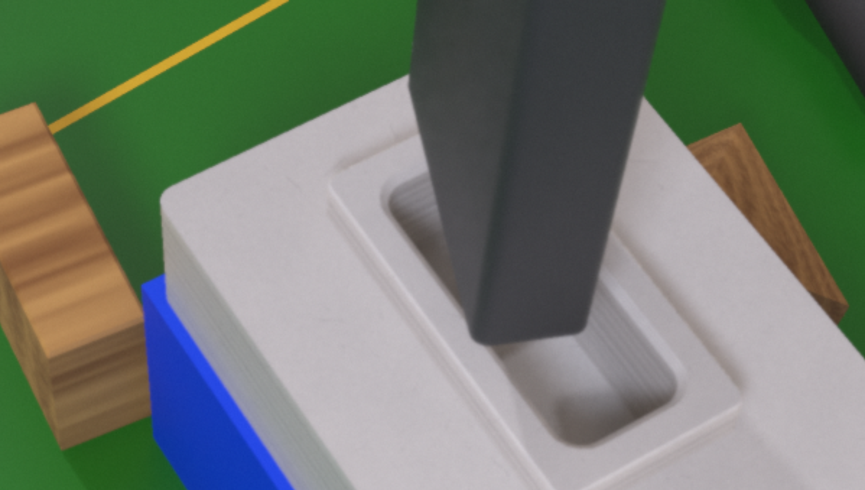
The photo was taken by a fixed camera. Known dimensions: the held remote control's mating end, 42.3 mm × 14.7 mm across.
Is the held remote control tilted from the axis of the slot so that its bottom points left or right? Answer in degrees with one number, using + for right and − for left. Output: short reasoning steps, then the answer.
Bottom at [493, 205]
30 mm back along its center line: [519, 52]
If it were straight, that would be at [515, 54]
The difference has a component of 3.8 px right
At about 8.72 px/mm, that's 3.8 / 8.72 = 0.4 mm
Its upper end leans asin(0.4 / 30) = 1° that way, so its bottom points left
Final answer: -1
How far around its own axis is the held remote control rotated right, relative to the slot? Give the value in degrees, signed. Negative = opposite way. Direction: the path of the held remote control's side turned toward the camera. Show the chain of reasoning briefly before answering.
Across its bottom, its midline runs from [446, 211] to [541, 199]
Matched to the slot, that would run from [453, 224] to [534, 185]
So it's rolled about 21° left
Final answer: -21
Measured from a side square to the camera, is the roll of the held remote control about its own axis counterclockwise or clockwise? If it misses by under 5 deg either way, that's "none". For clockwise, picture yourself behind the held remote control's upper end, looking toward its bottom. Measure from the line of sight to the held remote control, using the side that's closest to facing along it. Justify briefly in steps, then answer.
Across its bottom, its midline runs from [446, 211] to [541, 199]
Square to the camera, that would run from [445, 197] to [542, 213]
So it's rolled about 20° counterclockwise
Final answer: Counterclockwise
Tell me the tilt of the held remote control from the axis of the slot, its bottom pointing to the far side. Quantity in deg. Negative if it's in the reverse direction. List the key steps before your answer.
Bottom at [493, 205]
30 mm back along its center line: [519, 52]
If it were straight, that would be at [515, 54]
The difference has a component of 2.1 px to the far side
At about 6.81 px/mm, that's 2.1 / 6.81 = 0.3 mm
Its upper end leans asin(0.3 / 30) = 1° that way, so its bottom points to the near side
Final answer: -1
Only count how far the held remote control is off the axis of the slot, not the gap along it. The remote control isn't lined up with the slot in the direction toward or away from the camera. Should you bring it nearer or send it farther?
Nearer
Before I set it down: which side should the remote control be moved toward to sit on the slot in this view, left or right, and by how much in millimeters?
Right, 6.2 millimeters
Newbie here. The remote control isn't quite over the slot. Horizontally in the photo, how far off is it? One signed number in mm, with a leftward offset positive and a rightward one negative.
+6.2 mm
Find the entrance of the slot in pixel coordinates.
[530, 286]
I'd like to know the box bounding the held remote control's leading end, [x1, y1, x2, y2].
[415, 76, 577, 344]
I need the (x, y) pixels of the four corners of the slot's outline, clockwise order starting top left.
[377, 190], [491, 135], [690, 387], [572, 450]
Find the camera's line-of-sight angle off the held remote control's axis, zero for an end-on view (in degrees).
36 deg
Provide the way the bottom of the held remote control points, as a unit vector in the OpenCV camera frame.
[-0.04, 0.53, 0.85]
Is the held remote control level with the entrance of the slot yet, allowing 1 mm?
No
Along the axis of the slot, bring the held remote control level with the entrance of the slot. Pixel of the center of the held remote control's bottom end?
[487, 253]
